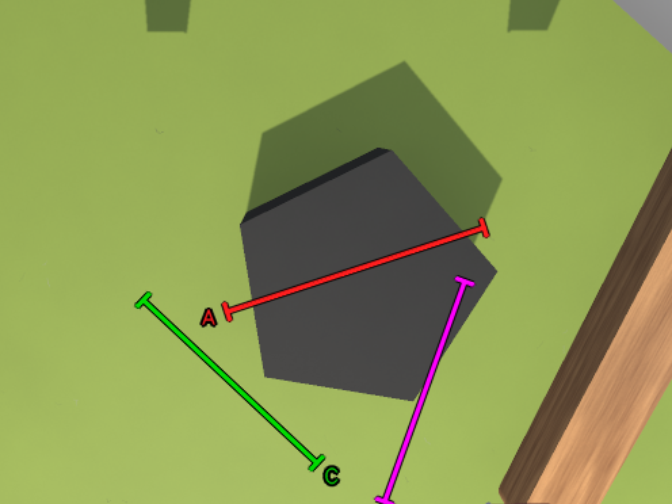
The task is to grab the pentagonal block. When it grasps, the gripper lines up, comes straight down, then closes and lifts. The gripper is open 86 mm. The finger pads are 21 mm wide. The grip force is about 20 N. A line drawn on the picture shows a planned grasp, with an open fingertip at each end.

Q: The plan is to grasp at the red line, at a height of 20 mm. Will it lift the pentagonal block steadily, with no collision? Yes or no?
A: Yes
